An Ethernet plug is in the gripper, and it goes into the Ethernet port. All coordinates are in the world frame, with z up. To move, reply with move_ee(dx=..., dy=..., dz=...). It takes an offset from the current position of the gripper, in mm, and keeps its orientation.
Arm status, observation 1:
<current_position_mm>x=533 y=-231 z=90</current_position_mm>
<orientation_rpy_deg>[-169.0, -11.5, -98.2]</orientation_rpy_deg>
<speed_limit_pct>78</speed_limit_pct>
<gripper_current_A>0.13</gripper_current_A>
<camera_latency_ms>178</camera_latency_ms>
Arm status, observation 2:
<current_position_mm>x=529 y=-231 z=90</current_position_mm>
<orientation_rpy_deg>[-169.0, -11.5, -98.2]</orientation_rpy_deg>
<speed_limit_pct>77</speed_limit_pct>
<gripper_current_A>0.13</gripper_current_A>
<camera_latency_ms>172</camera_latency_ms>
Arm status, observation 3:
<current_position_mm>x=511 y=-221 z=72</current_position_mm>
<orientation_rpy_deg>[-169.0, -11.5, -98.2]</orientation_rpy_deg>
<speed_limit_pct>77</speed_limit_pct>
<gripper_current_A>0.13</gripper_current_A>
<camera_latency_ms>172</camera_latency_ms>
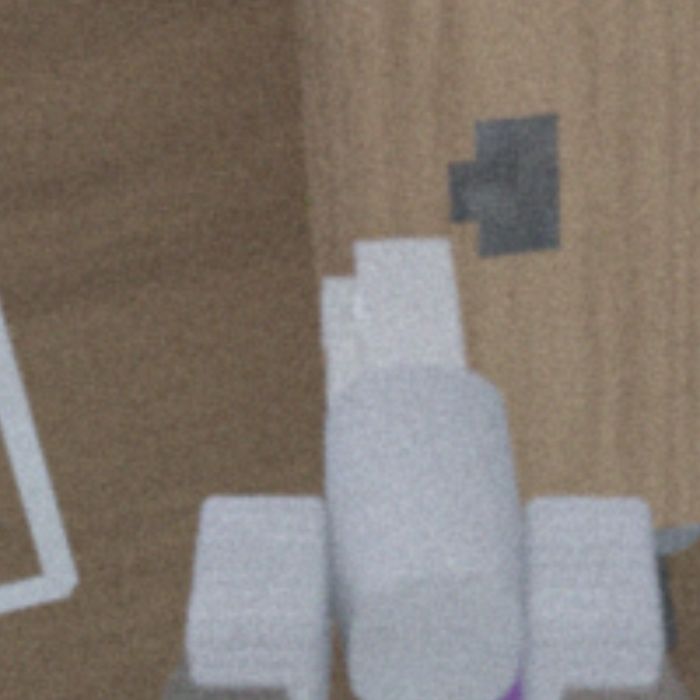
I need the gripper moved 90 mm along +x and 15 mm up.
move_ee(dx=90, dy=0, dz=15)

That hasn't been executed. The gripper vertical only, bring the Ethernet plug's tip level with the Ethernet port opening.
move_ee(dx=0, dy=0, dz=-20)

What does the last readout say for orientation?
[-169.0, -11.5, -98.2]
